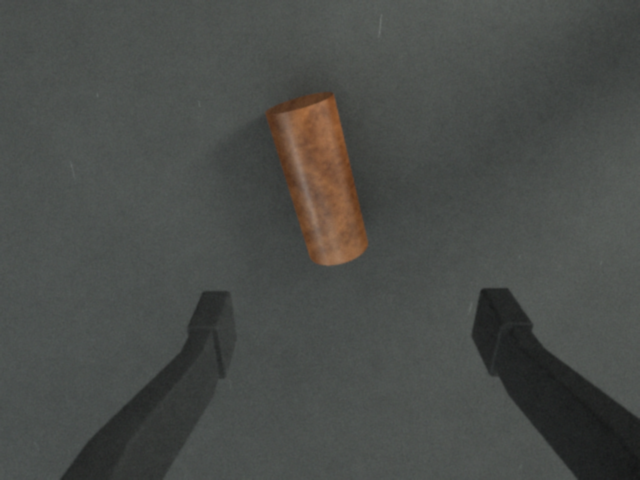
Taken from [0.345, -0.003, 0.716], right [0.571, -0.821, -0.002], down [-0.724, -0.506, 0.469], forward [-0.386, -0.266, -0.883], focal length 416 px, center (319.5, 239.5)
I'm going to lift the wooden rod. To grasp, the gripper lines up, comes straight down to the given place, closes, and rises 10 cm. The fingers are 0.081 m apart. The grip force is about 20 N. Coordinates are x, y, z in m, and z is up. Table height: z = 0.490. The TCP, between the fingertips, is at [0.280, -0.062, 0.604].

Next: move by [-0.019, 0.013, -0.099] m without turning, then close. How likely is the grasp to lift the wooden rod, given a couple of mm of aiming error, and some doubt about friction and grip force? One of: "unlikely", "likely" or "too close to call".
likely

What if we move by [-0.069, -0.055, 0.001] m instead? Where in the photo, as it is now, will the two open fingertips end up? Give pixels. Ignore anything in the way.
[267, 478] and [453, 477]

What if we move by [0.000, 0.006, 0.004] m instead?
[217, 315] and [466, 312]

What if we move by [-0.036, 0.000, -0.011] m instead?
[194, 358] and [400, 356]

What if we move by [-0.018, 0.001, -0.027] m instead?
[223, 302] and [421, 300]
